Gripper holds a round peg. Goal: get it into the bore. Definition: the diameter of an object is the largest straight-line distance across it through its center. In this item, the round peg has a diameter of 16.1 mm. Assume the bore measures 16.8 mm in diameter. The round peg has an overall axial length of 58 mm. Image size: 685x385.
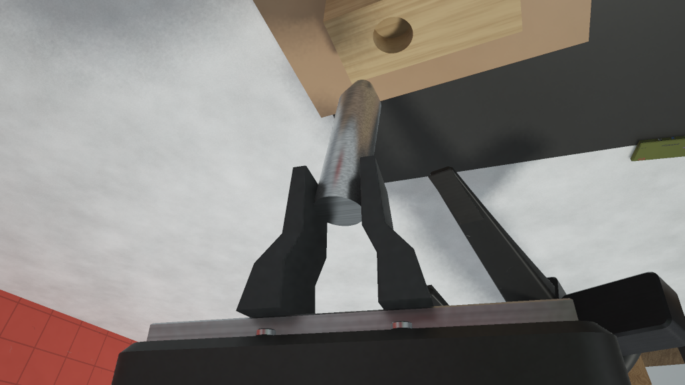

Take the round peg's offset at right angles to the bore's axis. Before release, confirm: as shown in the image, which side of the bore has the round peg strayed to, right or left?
Left
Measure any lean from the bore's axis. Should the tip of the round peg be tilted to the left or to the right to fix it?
The tip should be tilted to the left.
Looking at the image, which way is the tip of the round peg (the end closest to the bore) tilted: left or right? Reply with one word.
right
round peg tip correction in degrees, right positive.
-7
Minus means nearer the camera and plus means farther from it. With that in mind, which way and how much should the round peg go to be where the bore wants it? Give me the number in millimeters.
-3.9 mm
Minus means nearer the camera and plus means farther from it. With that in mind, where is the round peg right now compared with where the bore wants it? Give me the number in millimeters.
+3.9 mm
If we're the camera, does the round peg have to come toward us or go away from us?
toward us
